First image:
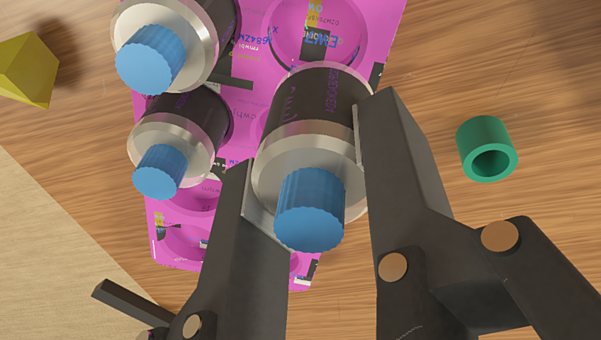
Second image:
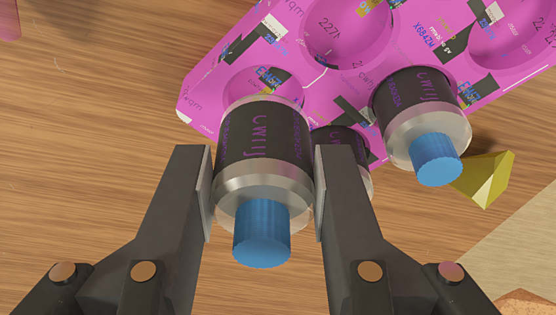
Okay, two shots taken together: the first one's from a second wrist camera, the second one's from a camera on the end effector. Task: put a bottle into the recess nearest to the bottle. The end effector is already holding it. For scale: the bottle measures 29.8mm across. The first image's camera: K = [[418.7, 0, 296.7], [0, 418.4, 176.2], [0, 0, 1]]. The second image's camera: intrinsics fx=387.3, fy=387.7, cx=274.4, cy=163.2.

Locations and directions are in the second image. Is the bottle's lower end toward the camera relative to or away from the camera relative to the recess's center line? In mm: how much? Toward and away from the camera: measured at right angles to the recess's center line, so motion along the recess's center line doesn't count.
toward, 10 mm

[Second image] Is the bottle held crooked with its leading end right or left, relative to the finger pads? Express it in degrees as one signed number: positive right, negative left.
0
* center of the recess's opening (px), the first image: (313, 40)
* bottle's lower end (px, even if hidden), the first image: (324, 104)
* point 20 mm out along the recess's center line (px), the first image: (307, 69)
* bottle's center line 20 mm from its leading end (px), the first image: (318, 145)
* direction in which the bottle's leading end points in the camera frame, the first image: [0.11, -0.67, 0.74]
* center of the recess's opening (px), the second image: (266, 102)
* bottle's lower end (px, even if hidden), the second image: (264, 125)
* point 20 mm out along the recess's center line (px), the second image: (265, 135)
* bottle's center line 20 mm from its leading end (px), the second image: (263, 168)
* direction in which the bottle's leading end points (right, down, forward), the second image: [0.00, -0.72, 0.69]
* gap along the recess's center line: 26 mm
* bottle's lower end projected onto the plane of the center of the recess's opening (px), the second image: (266, 82)
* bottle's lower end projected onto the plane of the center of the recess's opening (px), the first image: (329, 63)
